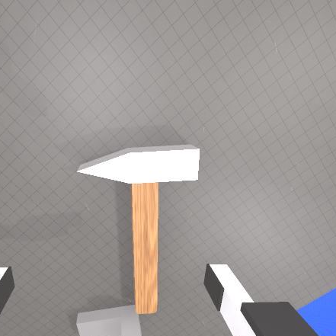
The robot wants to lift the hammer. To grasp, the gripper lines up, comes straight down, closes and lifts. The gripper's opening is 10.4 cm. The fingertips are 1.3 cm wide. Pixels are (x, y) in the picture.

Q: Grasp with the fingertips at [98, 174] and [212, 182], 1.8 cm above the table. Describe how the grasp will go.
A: A finger hits the hammer on the way in.
